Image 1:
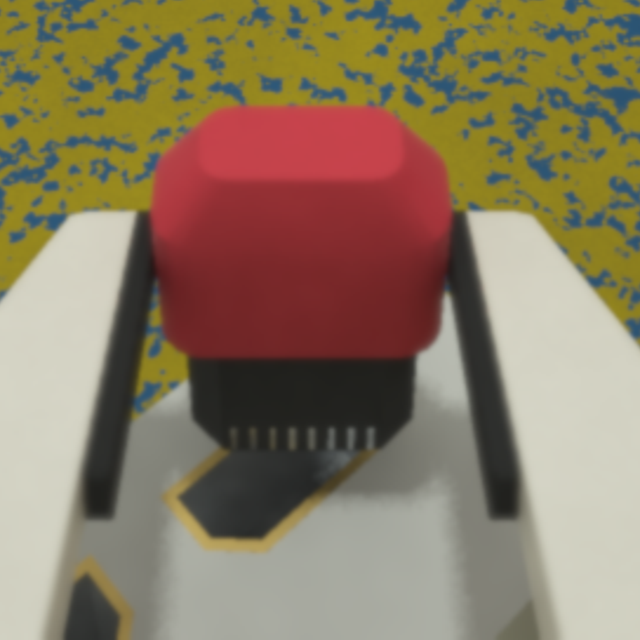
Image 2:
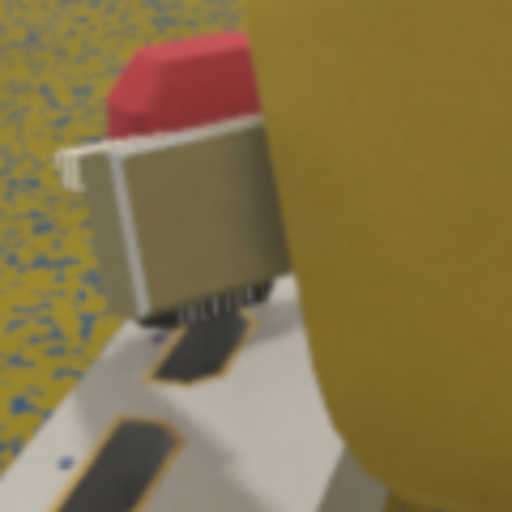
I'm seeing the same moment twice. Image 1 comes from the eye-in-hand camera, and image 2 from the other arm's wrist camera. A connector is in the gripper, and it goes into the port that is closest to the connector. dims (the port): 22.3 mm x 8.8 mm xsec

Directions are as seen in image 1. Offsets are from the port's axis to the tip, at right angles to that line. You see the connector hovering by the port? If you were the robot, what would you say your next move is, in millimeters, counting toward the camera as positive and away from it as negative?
+1.4 mm

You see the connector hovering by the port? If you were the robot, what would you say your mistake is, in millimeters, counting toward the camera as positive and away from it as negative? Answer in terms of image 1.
-1.4 mm

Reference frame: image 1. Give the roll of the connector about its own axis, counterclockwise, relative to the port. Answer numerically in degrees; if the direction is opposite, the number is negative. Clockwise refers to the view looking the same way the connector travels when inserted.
-42
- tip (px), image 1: (302, 412)
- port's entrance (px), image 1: (291, 455)
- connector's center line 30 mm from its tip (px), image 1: (301, 209)
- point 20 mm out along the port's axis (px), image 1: (289, 332)
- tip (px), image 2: (207, 306)
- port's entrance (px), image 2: (206, 344)
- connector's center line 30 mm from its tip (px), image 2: (200, 105)
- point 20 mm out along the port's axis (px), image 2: (202, 213)
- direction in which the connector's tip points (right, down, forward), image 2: [0.00, 0.96, 0.28]
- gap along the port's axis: 5.1 mm
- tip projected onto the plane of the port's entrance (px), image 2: (208, 338)
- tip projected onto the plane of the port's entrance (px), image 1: (302, 441)

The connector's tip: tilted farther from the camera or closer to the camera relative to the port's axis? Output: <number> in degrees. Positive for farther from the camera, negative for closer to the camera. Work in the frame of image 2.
0
